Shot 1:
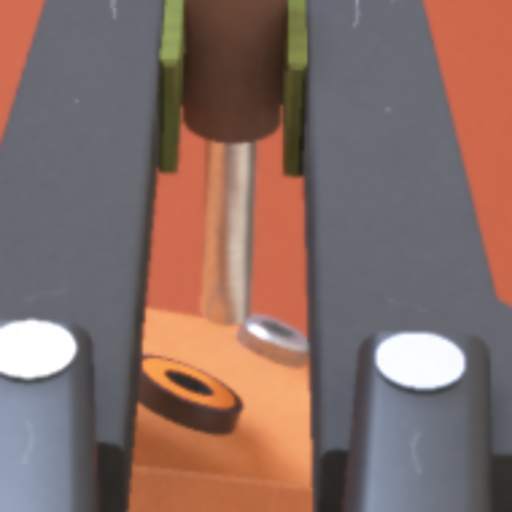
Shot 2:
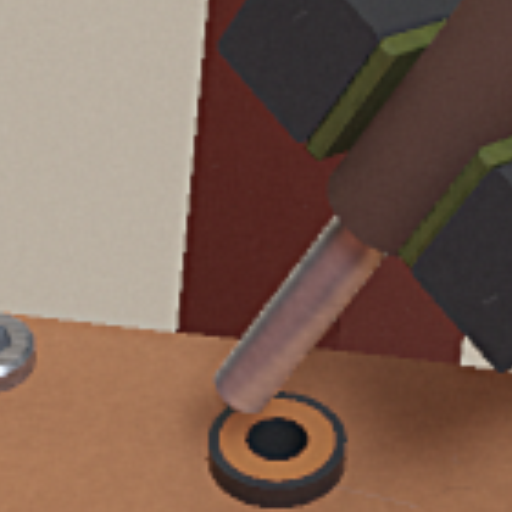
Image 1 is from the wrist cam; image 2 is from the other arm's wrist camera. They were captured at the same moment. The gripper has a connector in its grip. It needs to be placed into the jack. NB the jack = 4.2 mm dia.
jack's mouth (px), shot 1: (188, 383)
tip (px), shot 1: (226, 316)
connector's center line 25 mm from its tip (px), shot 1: (234, 35)
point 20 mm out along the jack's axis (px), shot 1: (289, 148)
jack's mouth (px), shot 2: (277, 439)
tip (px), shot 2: (236, 395)
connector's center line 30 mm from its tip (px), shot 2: (488, 71)
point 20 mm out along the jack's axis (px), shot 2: (280, 208)
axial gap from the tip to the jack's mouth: 5.3 mm
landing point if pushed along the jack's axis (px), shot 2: (236, 451)
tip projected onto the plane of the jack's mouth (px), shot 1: (200, 376)
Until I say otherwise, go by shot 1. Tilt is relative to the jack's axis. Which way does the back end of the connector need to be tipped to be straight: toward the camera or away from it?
The back end needs to be tipped away from the camera.
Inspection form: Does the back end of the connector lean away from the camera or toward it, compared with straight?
The back end leans 23° toward the camera.
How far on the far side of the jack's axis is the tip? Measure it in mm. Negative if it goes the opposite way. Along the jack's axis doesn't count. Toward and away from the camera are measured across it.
2.9
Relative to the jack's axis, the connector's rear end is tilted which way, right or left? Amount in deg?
left, 18 degrees
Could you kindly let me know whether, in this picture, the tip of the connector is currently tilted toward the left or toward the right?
The tip is tilted toward the right.
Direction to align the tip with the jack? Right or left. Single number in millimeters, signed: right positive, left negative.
-0.6
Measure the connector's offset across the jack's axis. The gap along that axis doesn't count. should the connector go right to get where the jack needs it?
no
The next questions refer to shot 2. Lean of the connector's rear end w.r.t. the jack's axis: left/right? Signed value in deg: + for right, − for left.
29
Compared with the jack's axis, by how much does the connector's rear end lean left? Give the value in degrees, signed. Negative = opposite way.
-29
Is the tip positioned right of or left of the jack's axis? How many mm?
left, 2.7 mm
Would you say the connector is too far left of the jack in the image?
Yes
